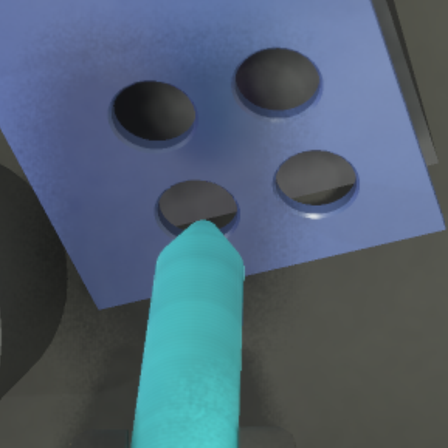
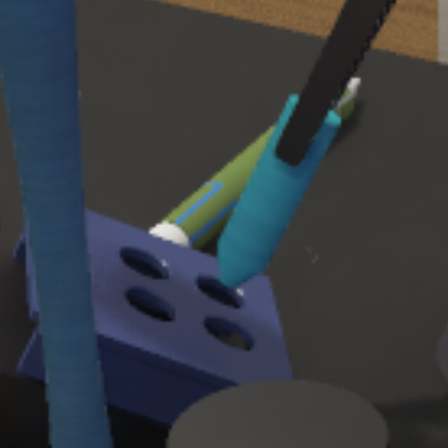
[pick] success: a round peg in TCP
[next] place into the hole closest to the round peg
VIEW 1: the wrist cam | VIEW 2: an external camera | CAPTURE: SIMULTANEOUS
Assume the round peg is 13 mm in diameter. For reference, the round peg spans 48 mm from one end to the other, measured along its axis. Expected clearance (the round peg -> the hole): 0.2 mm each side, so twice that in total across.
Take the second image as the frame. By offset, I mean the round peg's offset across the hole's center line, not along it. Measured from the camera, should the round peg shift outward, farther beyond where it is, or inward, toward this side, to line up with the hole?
Inward
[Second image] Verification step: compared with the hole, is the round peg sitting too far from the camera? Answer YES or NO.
YES
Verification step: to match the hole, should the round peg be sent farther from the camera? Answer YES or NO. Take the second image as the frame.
NO
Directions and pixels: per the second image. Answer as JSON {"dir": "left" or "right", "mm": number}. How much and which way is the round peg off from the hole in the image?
{"dir": "left", "mm": 6}
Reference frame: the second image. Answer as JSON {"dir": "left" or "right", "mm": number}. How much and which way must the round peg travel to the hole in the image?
{"dir": "right", "mm": 6}
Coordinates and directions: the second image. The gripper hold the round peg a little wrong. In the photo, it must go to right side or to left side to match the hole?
Right side
